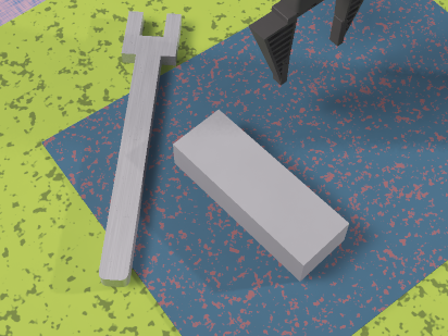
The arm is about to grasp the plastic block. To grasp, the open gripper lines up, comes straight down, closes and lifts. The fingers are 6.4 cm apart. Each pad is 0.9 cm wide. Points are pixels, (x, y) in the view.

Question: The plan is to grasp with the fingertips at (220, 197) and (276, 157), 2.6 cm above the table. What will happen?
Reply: It's held firmly, and lifts cleanly.
